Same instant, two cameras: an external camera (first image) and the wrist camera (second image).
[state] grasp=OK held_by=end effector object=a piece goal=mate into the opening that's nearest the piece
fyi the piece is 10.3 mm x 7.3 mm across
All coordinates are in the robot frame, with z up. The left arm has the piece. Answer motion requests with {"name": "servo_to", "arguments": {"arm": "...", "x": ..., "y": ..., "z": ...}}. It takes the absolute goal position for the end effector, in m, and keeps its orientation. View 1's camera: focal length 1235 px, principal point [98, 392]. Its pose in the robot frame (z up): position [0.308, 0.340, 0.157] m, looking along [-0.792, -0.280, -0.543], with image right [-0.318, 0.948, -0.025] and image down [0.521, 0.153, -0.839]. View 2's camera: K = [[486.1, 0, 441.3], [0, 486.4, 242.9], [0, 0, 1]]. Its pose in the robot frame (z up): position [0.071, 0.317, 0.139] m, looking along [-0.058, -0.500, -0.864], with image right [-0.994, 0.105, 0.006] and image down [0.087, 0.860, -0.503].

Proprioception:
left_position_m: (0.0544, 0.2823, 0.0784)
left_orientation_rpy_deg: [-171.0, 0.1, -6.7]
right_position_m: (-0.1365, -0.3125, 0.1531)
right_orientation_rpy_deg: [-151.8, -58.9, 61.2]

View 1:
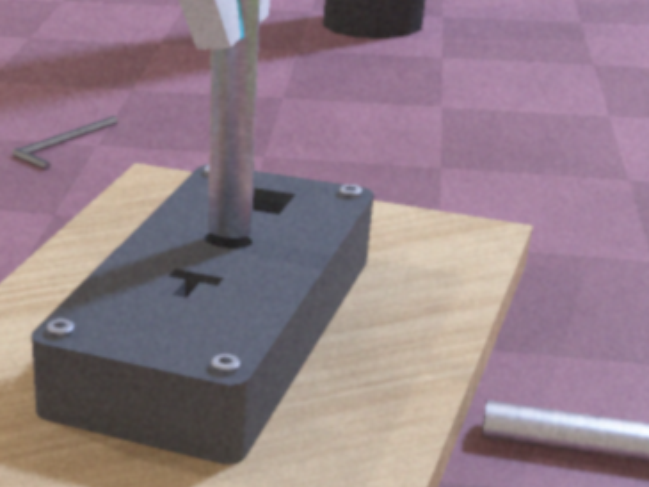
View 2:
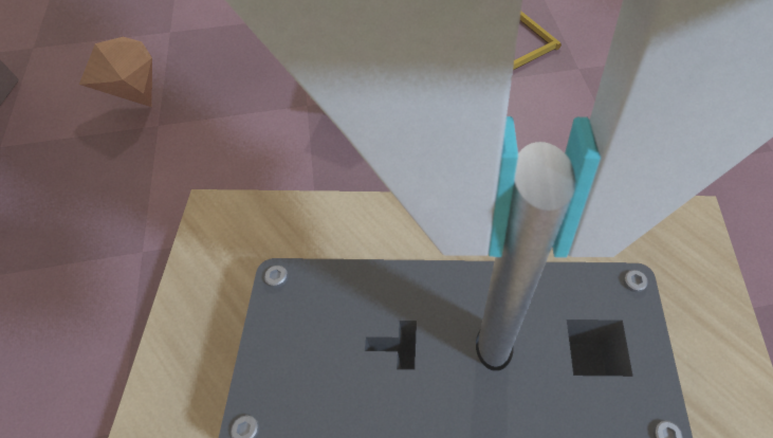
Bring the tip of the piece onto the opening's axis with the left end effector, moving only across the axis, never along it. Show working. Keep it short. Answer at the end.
Now at (0.0544, 0.2823, 0.0784)
Move by (-0.0003, -0.0004, 0.0000)
x: 0.0544 - 0.0003 = 0.0541
y: 0.2823 - 0.0004 = 0.2819
z: 0.0784 + 0.0000 = 0.0784
Answer: {"name": "servo_to", "arguments": {"arm": "left", "x": 0.0541, "y": 0.2819, "z": 0.0784}}
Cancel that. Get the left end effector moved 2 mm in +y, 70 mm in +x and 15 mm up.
{"name": "servo_to", "arguments": {"arm": "left", "x": 0.1244, "y": 0.2843, "z": 0.0934}}
